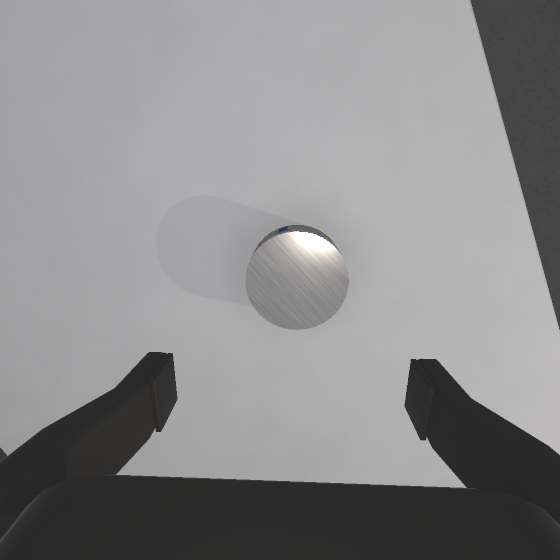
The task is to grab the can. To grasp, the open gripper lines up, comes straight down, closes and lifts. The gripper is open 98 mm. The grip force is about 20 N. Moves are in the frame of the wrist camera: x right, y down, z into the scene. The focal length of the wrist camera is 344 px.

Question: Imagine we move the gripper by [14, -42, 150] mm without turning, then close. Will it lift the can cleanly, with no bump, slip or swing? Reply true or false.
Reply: true

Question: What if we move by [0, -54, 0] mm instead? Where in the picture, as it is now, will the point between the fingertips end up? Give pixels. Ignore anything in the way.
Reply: [290, 252]

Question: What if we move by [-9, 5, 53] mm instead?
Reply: [272, 361]
